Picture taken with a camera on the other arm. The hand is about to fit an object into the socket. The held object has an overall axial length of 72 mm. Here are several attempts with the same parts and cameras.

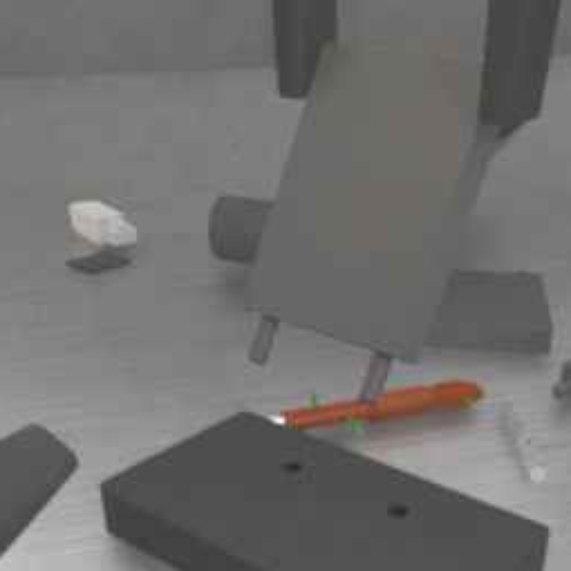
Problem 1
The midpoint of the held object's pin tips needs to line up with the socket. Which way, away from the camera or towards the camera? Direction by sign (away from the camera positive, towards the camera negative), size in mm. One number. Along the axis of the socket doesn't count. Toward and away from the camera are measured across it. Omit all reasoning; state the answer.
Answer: 0.4
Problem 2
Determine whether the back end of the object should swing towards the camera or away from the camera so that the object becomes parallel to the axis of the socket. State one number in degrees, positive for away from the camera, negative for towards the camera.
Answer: -23
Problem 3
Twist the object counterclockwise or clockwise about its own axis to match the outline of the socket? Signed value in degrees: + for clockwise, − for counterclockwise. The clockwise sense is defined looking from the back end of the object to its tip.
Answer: 0
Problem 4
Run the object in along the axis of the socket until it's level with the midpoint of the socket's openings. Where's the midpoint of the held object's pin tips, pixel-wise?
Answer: (310, 488)

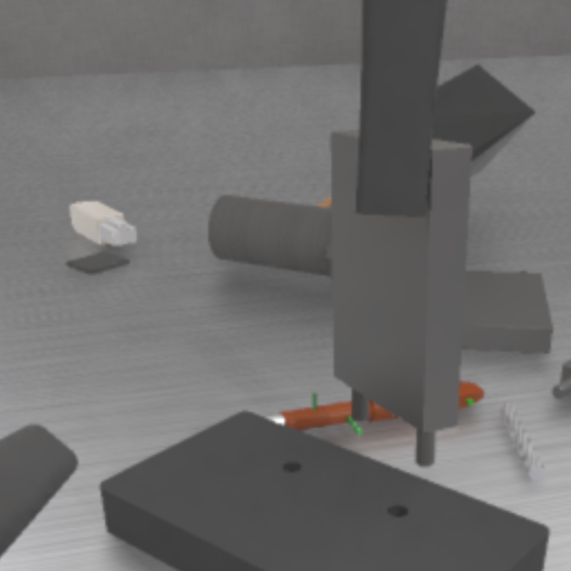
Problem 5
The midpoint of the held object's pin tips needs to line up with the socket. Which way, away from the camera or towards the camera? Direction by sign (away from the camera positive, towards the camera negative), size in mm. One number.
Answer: -17.0
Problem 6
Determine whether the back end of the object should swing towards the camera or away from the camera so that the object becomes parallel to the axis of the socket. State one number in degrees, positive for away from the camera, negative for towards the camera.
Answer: -5
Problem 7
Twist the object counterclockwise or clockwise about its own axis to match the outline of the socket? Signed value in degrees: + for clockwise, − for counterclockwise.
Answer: -24
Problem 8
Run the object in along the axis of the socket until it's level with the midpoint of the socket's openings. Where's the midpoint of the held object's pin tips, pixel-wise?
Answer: (390, 455)

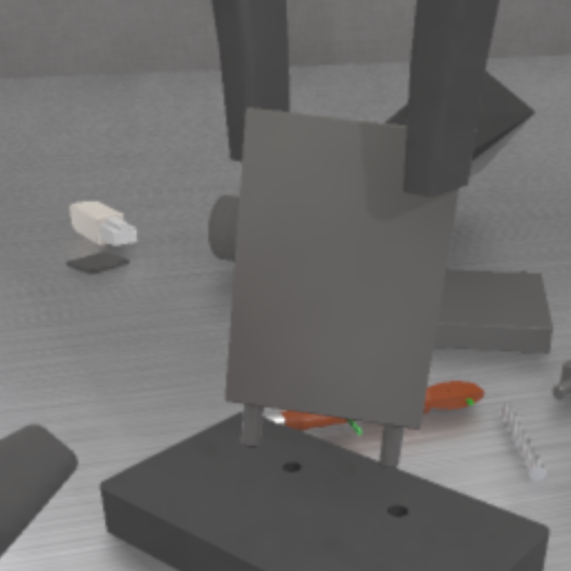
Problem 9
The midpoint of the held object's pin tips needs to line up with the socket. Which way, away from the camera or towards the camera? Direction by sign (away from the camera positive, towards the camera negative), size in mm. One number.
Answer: 4.2
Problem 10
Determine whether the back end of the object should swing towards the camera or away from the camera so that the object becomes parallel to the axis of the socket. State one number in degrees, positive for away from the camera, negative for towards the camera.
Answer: -11
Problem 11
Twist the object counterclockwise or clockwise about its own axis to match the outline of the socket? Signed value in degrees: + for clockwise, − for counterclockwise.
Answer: 30
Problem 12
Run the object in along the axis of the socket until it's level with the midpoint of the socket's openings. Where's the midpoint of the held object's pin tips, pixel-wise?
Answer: (319, 497)

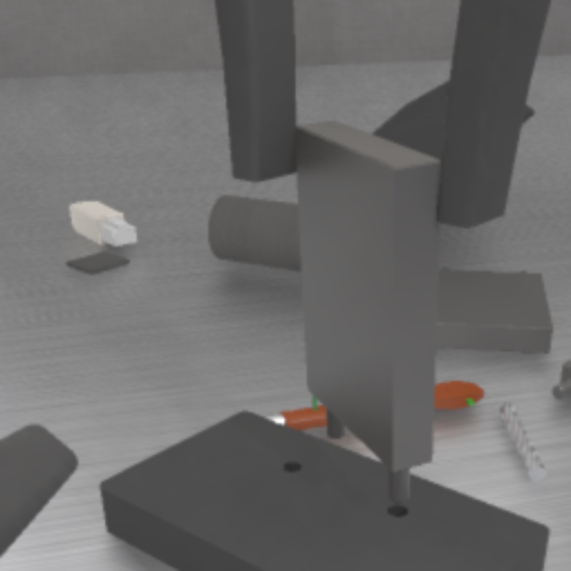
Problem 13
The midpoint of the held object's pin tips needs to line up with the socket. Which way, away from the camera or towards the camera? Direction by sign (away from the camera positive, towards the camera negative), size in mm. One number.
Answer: 3.5
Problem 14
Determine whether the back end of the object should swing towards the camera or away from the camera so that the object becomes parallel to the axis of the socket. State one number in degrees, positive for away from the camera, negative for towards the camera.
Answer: 1
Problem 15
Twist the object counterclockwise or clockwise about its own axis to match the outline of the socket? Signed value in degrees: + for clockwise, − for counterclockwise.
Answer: -27
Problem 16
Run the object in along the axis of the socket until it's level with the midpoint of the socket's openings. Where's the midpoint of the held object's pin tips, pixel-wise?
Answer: (364, 496)

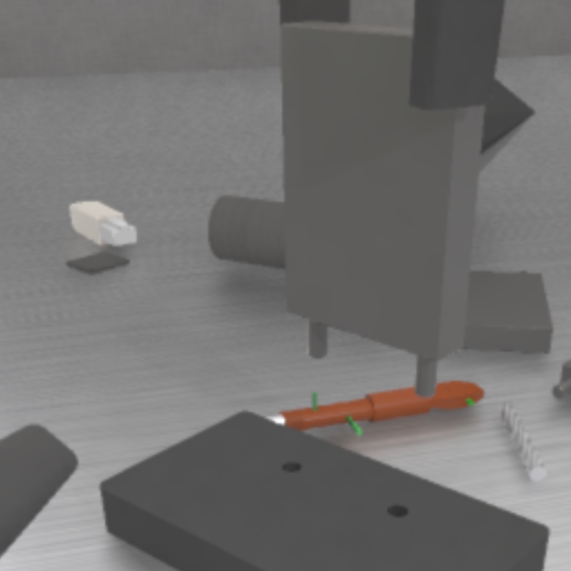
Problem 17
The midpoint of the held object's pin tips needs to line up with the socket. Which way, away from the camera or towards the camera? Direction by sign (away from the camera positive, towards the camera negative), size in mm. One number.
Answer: -8.4
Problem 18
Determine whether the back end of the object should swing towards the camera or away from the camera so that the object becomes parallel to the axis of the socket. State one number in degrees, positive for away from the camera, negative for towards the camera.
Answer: 0
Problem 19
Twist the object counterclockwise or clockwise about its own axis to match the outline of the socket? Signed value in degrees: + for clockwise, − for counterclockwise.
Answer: -3
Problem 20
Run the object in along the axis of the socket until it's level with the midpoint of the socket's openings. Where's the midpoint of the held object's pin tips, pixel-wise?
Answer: (366, 471)

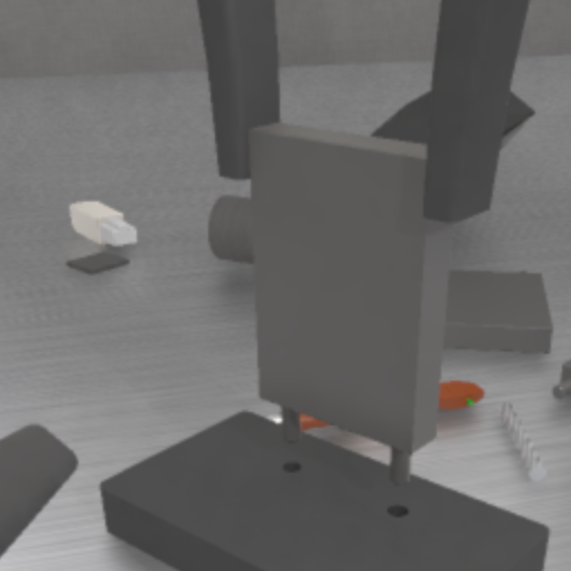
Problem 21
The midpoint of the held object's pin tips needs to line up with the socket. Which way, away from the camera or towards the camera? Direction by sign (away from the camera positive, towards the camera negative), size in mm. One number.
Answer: 0.0
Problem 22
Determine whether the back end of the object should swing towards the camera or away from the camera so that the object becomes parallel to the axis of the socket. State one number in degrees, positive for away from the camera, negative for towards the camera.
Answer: 0
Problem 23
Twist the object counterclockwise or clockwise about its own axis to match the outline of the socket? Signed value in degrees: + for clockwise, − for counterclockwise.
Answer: 0
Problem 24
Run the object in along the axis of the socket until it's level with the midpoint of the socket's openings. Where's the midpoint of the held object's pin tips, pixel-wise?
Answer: (342, 488)
